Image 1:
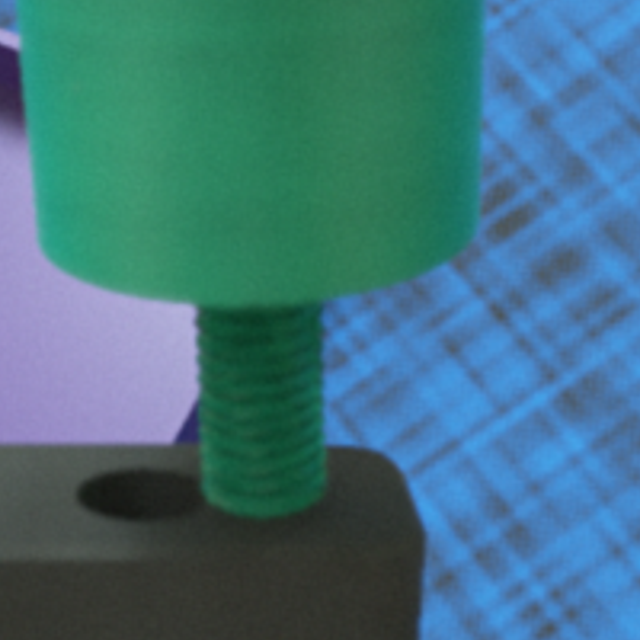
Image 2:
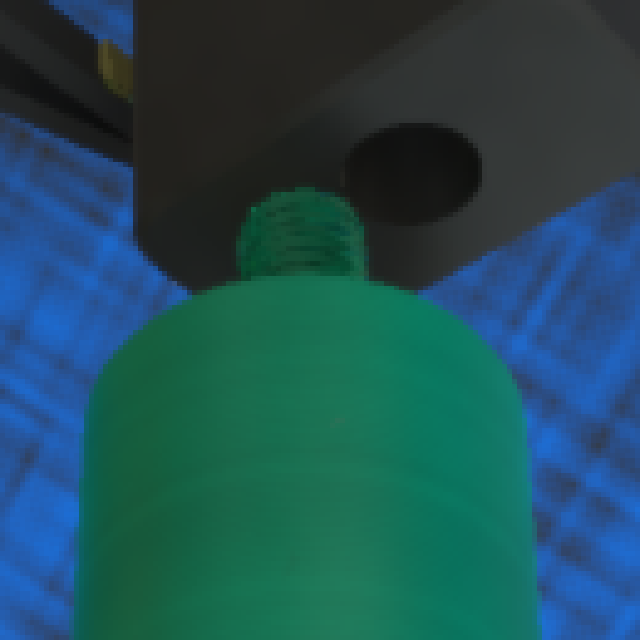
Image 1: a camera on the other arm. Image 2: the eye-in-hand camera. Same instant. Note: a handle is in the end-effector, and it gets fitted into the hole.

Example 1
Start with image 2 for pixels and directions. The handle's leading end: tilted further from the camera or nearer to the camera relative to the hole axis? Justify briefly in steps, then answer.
Leading end at (302, 236)
30 mm back along its center line: (304, 520)
If it were straight, that would be at (317, 554)
The difference has a component of 32.0 px nearer to the camera
At about 8.21 px/mm, that's 32.0 / 8.21 = 3.9 mm
Its tail end leans asin(3.9 / 30) = 7° that way, so its leading end points further from the camera
=> Further
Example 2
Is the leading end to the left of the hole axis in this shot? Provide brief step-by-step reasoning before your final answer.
Leading end at (302, 236), hole at (411, 175)
Gap along the axis ≈ 1.1 mm
Pushed straight in, it lands at (302, 225)
Its miss has a component of 112.0 px to the left
Scale that way ≈ 12.98 px/mm
Offset = 112.0 / 12.98 = 8.6 mm
=> Yes
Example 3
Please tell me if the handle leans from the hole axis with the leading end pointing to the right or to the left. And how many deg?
Right, 1°
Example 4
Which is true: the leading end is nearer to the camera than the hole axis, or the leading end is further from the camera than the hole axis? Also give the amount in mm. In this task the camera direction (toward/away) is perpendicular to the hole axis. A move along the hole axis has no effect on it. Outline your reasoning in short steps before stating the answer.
Image 2: leading end at (302, 236), hole at (411, 175)
Image 1: leading end at (264, 488), hole at (143, 493)
Let g be the gap along the axis, d the offset away from image 2's camera, and s the offset to the right in image 2
s ≈ -8.6 mm
In image 2 it looks 3.7 mm out along the axis: 0.73 g + 0.69 d + 0.02 s = 3.7
In image 1 it looks 9.7 mm across the axis (right is positive): 0.59 d - 0.81 s = 9.7
Solving: g = 0.9 mm, d = 4.6 mm
=> Further, 4.6 mm
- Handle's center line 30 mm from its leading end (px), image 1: (252, 123)
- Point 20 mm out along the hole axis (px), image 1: (142, 253)
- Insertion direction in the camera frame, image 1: [0.00, 0.94, 0.33]
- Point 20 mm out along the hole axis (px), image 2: (426, 383)
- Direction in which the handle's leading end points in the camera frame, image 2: [0.00, -0.82, 0.57]
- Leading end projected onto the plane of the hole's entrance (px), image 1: (263, 500)
